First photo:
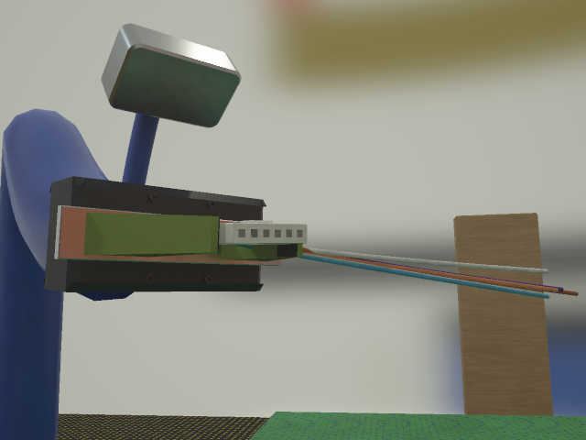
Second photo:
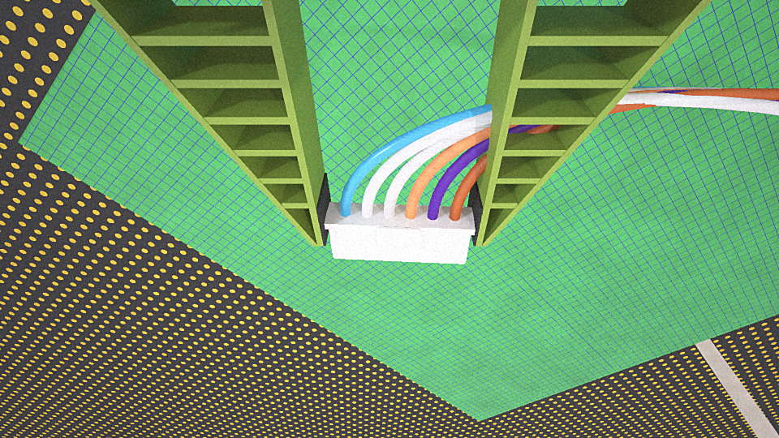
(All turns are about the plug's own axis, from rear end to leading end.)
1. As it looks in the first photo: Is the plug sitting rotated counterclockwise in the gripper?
yes
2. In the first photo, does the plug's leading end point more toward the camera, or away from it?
toward
